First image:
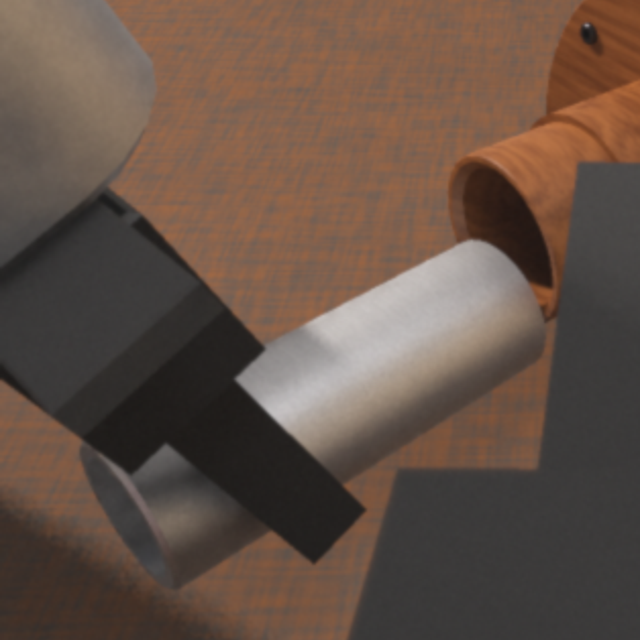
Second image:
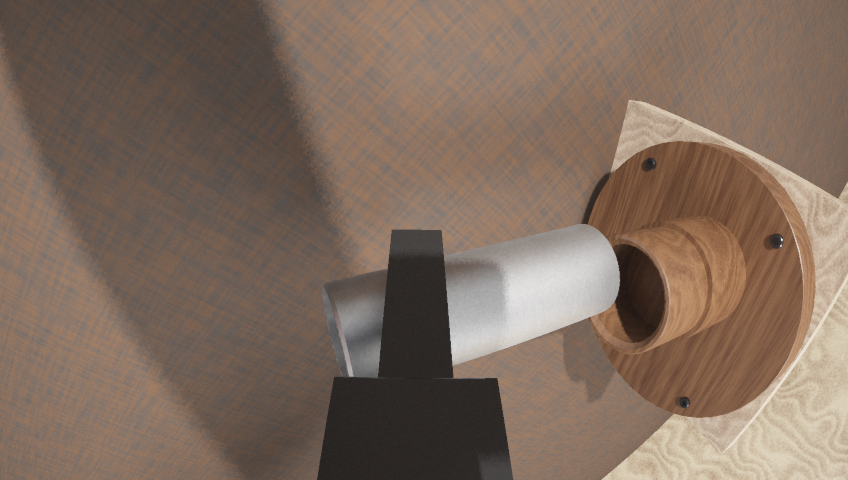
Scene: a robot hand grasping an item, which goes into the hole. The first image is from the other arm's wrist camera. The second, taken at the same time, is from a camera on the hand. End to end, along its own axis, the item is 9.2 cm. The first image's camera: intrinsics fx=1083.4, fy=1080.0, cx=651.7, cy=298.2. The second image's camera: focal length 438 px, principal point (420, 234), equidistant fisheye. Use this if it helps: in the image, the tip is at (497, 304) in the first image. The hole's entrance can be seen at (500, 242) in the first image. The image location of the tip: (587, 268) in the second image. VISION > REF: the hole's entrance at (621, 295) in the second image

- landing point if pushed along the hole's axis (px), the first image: (503, 301)
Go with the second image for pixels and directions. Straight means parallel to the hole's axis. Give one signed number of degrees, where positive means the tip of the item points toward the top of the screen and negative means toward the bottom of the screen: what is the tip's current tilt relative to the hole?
4
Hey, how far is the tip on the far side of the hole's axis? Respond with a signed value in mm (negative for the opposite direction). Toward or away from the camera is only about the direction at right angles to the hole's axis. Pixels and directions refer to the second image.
+12.3
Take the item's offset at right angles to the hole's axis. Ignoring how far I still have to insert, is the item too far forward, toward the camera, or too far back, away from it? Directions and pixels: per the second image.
It's too far back.
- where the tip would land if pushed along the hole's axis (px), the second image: (590, 268)
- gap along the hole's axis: 1.7 mm
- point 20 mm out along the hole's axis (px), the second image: (579, 307)
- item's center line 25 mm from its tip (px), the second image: (532, 286)
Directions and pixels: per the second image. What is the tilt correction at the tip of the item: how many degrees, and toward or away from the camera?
4° away from the camera
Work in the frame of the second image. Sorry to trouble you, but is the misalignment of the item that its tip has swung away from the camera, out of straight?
No
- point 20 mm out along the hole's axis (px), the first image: (425, 275)
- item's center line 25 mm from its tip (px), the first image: (413, 352)
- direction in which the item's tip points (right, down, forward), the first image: [0.67, -0.43, 0.61]
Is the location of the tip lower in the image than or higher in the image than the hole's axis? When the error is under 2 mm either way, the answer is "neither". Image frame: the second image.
higher
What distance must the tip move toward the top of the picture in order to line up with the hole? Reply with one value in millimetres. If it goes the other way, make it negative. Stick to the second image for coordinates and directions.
-12.0
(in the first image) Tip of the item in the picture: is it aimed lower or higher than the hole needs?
higher
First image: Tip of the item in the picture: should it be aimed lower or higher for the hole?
lower
